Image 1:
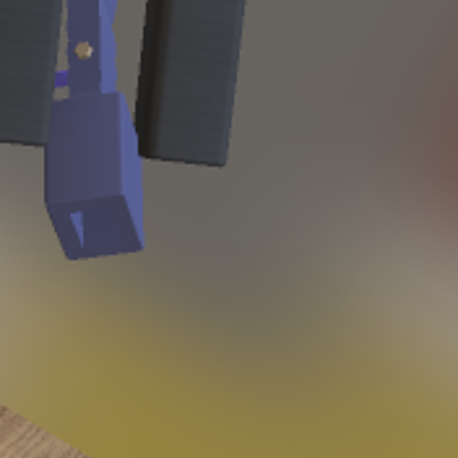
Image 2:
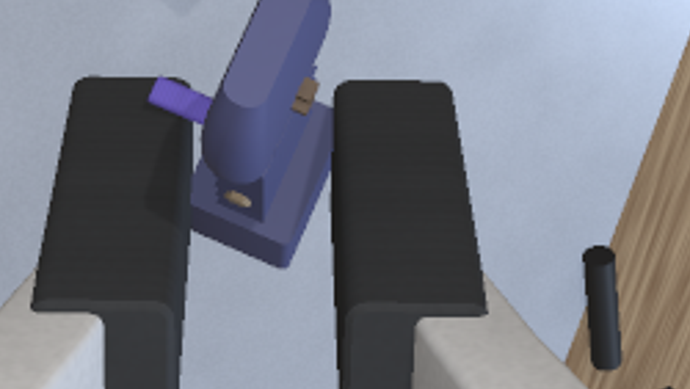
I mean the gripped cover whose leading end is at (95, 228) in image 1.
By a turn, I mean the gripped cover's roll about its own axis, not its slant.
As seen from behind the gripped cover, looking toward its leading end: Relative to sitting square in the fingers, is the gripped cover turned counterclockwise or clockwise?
clockwise
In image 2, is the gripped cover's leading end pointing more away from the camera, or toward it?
away
